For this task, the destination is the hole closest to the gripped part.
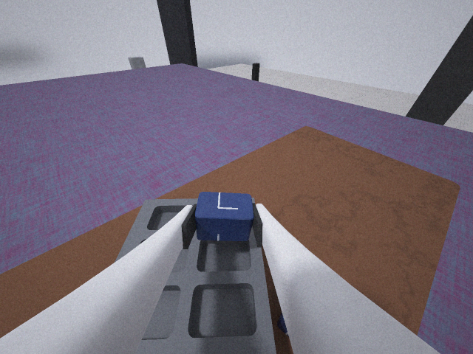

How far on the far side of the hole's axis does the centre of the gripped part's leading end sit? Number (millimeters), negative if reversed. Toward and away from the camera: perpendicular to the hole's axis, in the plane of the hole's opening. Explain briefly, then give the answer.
Bottom at (223, 226), hole at (224, 252)
Gap along the axis ≈ 17.7 mm
Pushed straight in, it lands at (224, 239)
Its miss has a component of 12.7 px away from the camera
Scale that way ≈ 1.29 px/mm
Offset = 12.7 / 1.29 = 9.8 mm
=> 9.8
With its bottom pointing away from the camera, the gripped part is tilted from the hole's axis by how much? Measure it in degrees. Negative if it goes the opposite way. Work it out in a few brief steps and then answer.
Bottom at (223, 226)
20 mm back along its center line: (225, 207)
If it were straight, that would be at (222, 208)
The difference has a component of 1.3 px away from the camera
At about 1.28 px/mm, that's 1.3 / 1.28 = 1.0 mm
Its back end leans asin(1.0 / 20) = 3° that way, so its bottom points towards the camera
=> -3
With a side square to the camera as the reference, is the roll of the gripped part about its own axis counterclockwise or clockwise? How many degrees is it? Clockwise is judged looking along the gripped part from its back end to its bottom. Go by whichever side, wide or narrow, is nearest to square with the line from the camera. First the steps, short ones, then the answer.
Across its bottom, its midline runs from (199, 226) to (247, 227)
Square to the camera, that would run from (199, 225) to (247, 228)
So it's rolled about 2° counterclockwise
=> 2° counterclockwise
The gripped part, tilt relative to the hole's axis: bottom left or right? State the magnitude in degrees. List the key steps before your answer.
Bottom at (223, 226)
20 mm back along its center line: (225, 207)
If it were straight, that would be at (222, 208)
The difference has a component of 3.2 px right
At about 1.62 px/mm, that's 3.2 / 1.62 = 2.0 mm
Its back end leans asin(2.0 / 20) = 6° that way, so its bottom points left
=> 6° left
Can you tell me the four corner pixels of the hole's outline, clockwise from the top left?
(200, 237), (248, 236), (251, 270), (195, 272)
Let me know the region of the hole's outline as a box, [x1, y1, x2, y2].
[195, 236, 251, 272]
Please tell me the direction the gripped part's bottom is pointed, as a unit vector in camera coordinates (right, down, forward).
[-0.10, 0.79, 0.61]
